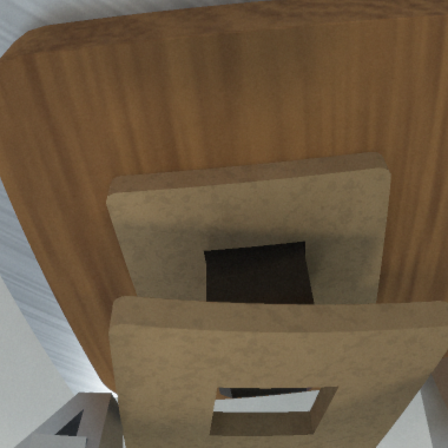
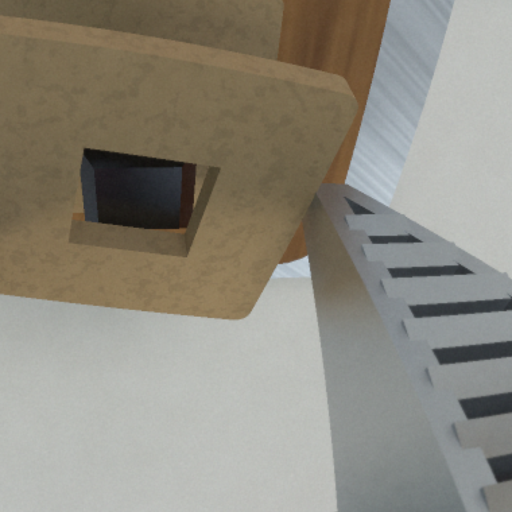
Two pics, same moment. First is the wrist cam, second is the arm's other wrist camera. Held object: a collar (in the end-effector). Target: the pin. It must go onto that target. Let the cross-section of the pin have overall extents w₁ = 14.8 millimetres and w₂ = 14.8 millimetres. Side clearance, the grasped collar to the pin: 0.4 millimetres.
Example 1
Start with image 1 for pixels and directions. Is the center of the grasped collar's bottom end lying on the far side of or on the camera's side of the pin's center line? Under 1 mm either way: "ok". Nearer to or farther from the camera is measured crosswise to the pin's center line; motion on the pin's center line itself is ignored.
far side
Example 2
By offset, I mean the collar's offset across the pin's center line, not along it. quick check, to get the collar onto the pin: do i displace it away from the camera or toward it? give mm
toward the camera, 2.9 mm
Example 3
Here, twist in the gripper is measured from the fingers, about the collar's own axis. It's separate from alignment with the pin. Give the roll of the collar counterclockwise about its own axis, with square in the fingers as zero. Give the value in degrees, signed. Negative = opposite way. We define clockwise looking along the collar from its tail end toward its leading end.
-12
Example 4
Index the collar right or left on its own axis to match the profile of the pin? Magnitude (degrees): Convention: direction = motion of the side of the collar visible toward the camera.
left, 12°
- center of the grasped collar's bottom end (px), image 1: (267, 388)
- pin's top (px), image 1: (267, 378)
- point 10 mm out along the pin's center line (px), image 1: (273, 441)
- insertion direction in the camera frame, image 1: [-0.07, -0.48, 0.88]
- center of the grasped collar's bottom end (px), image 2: (139, 183)
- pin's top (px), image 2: (138, 200)
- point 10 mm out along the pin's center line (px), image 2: (139, 258)
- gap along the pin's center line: 0.2 mm
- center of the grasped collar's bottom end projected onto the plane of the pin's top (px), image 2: (139, 183)
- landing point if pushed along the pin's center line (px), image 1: (267, 387)
